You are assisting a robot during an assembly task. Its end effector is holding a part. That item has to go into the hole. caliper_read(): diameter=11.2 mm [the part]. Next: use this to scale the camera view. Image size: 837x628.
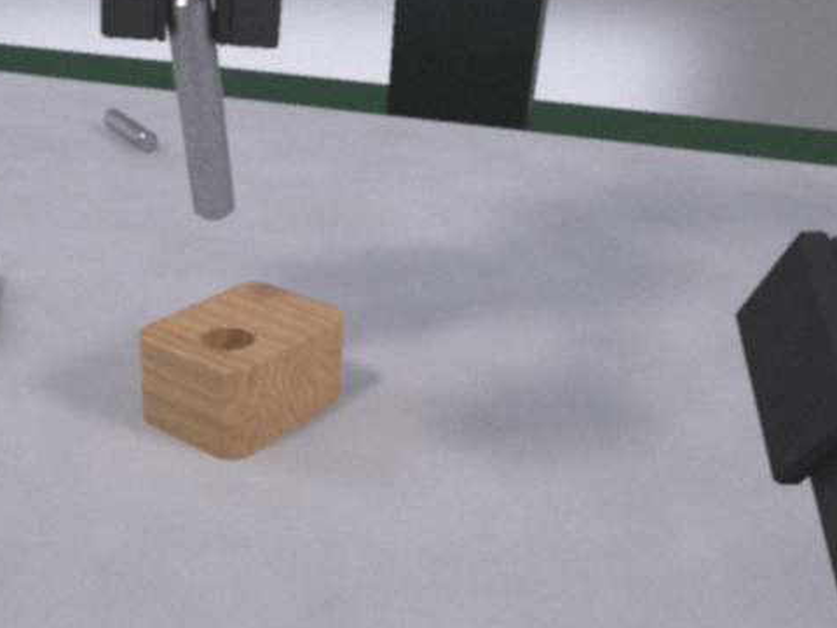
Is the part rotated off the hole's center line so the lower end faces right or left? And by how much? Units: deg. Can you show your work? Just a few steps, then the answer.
Lower end at (215, 213)
50 mm back along its center line: (190, 22)
If it were straight, that would be at (212, 14)
The difference has a component of 21.9 px left
At about 4.22 px/mm, that's 21.9 / 4.22 = 5.2 mm
Its top leans asin(5.2 / 50) = 6° that way, so its lower end points right
Answer: 6° right

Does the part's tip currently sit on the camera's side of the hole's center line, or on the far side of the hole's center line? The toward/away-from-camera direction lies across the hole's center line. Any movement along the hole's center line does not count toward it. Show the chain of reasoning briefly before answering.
Lower end at (215, 213), hole at (228, 336)
Gap along the axis ≈ 27.9 mm
Pushed straight in, it lands at (216, 308)
Its miss has a component of 28.1 px away from the camera
Scale that way ≈ 1.57 px/mm
Offset = 28.1 / 1.57 = 17.9 mm
Answer: far side

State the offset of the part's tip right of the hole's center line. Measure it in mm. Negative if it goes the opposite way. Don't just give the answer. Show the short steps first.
Lower end at (215, 213), hole at (228, 336)
Gap along the axis ≈ 27.9 mm
Pushed straight in, it lands at (216, 308)
Its miss has a component of 11.7 px left
Scale that way ≈ 3.68 px/mm
Offset = 11.7 / 3.68 = 3.2 mm
Answer: -3.2

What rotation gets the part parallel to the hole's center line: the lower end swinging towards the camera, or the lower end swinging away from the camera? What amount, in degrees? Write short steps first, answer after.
If it were straight, the part would be seen about 71° from end-on
It's seen about 63° from end-on
Its top leans 71 - 63 = 8° towards the camera, so its lower end points away from the camera
Answer: 8° towards
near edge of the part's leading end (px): (215, 220)
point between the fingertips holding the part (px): (189, 41)
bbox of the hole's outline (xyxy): [200, 325, 255, 348]
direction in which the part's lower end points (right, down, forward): [0.06, 0.79, 0.61]
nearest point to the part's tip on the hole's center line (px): (227, 236)
